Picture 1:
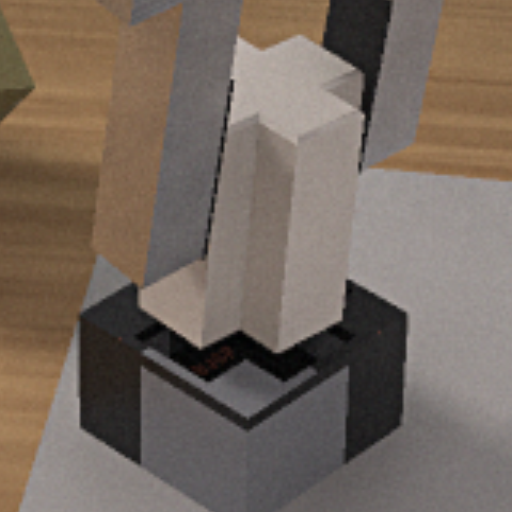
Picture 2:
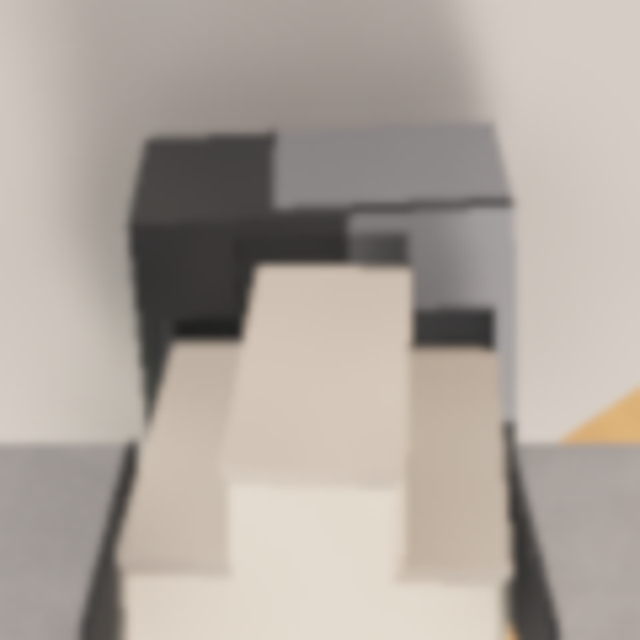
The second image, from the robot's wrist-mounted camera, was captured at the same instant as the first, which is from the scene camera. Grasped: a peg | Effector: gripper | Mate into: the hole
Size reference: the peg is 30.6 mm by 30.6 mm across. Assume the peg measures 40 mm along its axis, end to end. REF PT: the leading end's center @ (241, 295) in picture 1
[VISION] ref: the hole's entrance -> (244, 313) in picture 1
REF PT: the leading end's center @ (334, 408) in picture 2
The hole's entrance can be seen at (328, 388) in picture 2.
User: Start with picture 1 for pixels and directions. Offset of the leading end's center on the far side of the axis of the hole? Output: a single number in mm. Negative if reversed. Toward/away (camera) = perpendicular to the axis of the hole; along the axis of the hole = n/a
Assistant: 0
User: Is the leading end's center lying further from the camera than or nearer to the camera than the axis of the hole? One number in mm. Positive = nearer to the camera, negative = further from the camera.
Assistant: 0
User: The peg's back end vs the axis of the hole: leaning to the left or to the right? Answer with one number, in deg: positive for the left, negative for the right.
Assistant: -3
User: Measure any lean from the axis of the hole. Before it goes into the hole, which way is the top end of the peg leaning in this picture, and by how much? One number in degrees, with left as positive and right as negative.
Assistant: -3°
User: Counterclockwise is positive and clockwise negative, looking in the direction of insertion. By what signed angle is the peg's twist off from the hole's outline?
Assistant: -3°
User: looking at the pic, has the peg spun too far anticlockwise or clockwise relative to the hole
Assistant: clockwise
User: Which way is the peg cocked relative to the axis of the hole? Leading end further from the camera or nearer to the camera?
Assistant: Nearer
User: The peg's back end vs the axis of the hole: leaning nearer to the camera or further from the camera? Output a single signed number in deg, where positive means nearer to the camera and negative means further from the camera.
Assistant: -2
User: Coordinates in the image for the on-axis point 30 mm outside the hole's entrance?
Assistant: (248, 160)
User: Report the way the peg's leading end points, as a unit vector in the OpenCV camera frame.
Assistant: [-0.13, 0.84, 0.53]
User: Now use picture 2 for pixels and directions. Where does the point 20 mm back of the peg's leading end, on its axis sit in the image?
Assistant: (324, 514)
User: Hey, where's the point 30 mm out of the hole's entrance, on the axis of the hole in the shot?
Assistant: (332, 554)
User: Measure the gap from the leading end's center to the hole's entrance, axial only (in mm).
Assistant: 4
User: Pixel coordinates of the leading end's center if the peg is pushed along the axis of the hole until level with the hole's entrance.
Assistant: (334, 390)
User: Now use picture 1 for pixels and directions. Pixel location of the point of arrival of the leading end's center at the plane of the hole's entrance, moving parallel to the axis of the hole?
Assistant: (240, 314)
